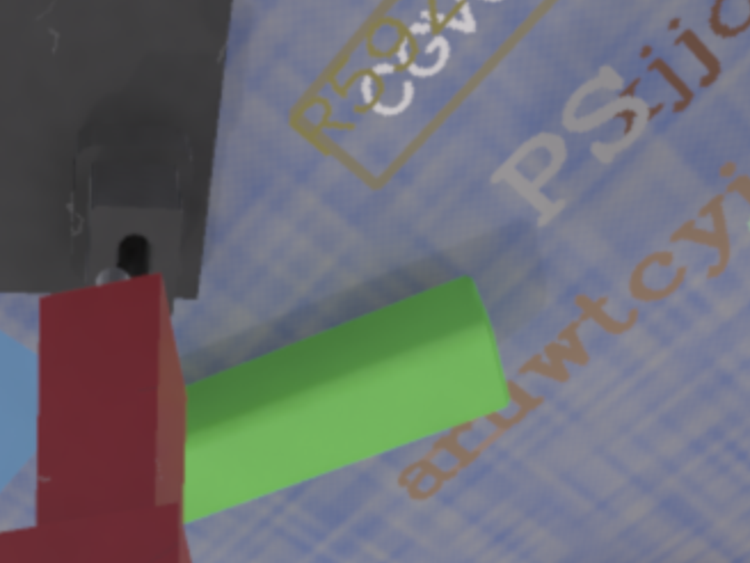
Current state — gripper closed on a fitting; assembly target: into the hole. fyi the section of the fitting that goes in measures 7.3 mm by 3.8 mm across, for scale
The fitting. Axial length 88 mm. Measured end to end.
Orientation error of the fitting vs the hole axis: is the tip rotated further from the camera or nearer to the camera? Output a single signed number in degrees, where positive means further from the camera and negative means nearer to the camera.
-1
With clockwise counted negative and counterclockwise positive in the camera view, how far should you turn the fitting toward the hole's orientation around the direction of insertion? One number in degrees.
-16°
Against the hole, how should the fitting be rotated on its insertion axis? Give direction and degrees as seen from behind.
Clockwise 16°
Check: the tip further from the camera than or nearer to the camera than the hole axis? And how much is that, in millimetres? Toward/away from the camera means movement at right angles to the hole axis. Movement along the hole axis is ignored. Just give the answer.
4.4 mm nearer
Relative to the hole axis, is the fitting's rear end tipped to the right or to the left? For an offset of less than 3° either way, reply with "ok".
ok
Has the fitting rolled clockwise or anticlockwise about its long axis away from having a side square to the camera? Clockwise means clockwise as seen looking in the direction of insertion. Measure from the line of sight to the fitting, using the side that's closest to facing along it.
Anticlockwise
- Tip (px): [116, 294]
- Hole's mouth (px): [133, 264]
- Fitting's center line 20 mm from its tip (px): [114, 397]
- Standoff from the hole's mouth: 14.6 mm
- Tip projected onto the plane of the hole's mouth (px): [113, 232]
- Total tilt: 2°
